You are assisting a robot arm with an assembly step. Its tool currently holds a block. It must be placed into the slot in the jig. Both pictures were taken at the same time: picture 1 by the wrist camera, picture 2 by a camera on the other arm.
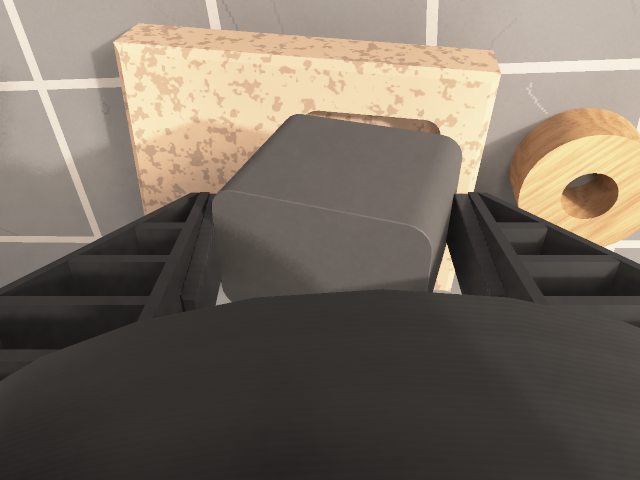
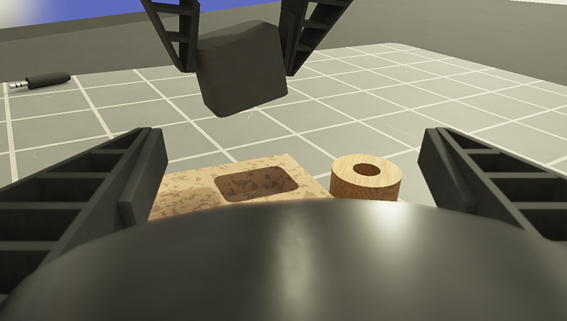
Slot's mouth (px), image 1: (367, 159)
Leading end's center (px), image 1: (366, 181)
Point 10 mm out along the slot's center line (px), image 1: (364, 179)
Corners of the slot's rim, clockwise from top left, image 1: (300, 109), (443, 121), (428, 206), (299, 193)
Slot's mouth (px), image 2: (255, 182)
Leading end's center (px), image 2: (245, 98)
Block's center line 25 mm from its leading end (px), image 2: (233, 41)
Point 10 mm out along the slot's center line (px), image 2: (256, 163)
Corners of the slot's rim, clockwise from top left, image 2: (211, 177), (279, 164), (302, 188), (228, 204)
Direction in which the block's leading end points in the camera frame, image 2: [0.15, 0.83, 0.53]
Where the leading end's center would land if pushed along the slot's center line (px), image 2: (245, 168)
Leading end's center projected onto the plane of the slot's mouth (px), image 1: (375, 106)
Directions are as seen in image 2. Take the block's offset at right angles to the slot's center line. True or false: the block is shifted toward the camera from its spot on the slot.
False
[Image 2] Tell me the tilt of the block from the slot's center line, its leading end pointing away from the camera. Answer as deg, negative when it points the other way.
5
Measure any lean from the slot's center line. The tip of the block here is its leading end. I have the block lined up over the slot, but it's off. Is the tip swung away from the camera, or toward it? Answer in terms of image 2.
Away from the camera.
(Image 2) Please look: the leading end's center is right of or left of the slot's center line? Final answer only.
Left
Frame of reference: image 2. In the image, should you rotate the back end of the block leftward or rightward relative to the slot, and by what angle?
Rightward, 11°
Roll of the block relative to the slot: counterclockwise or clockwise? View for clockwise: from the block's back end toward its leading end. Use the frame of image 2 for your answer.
Counterclockwise
